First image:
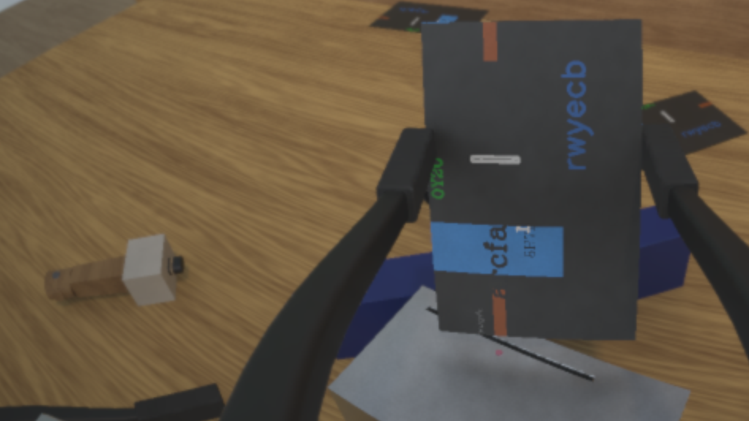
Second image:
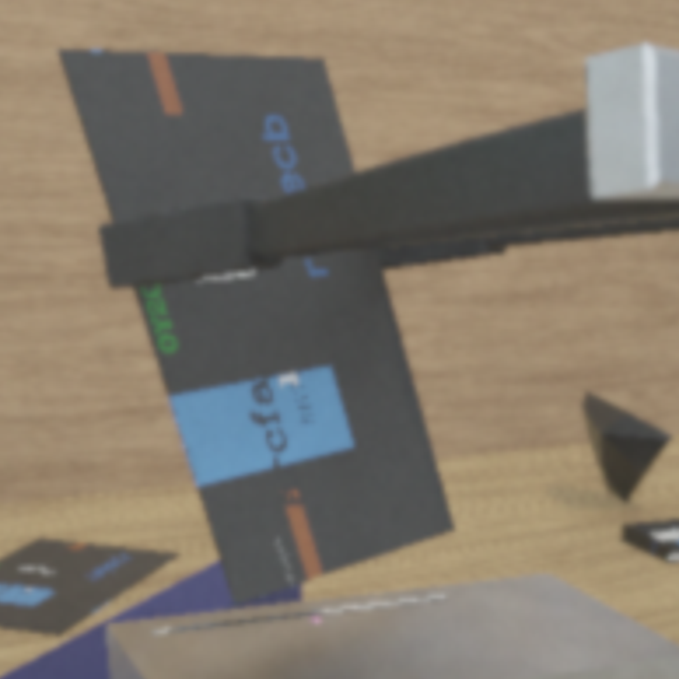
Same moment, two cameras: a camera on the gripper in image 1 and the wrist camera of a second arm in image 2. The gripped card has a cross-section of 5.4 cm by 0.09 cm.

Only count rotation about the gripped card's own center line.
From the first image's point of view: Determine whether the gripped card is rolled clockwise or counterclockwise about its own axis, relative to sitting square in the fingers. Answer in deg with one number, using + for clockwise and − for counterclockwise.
7
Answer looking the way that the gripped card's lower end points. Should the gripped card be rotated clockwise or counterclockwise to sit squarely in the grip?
Counterclockwise
